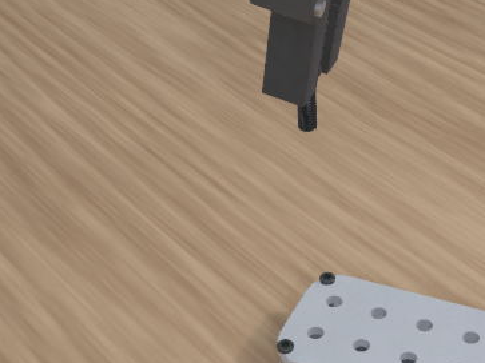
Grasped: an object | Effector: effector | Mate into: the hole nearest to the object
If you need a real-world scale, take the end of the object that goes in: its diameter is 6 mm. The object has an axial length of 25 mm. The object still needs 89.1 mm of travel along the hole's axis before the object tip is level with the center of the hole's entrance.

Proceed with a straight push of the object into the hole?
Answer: Yes. It's lined up and straight, so guide it straight in.
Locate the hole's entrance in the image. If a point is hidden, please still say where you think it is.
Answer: [315, 332]
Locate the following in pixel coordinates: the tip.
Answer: [307, 127]
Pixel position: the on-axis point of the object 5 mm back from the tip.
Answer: [307, 113]
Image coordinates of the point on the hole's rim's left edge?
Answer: [306, 333]
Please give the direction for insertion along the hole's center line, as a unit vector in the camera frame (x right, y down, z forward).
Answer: [-0.01, 0.79, 0.62]
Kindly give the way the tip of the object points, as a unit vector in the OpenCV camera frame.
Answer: [-0.02, 0.79, 0.62]
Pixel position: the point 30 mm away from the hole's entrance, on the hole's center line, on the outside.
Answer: [313, 270]
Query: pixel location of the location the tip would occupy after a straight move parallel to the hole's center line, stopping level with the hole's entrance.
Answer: [315, 332]
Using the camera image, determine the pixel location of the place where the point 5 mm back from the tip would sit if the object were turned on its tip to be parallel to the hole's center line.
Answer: [307, 113]
